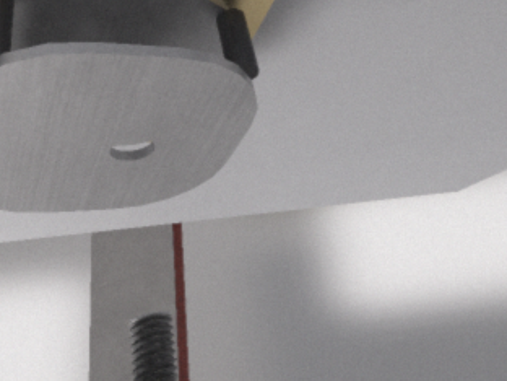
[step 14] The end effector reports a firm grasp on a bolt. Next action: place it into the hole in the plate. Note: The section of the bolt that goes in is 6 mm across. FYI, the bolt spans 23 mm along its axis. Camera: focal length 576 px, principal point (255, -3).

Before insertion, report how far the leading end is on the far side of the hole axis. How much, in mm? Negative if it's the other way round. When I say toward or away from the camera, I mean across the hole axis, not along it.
0

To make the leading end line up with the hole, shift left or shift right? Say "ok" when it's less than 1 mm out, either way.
ok
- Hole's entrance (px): (132, 149)
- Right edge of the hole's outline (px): (155, 146)
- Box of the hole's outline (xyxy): [109, 138, 155, 160]
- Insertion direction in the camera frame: [-0.21, -0.73, 0.65]
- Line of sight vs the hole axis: 62°
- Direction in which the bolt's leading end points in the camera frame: [-0.21, -0.73, 0.65]
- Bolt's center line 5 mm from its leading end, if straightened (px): (153, 359)
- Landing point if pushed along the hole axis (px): (135, 147)
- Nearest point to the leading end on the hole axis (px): (146, 319)
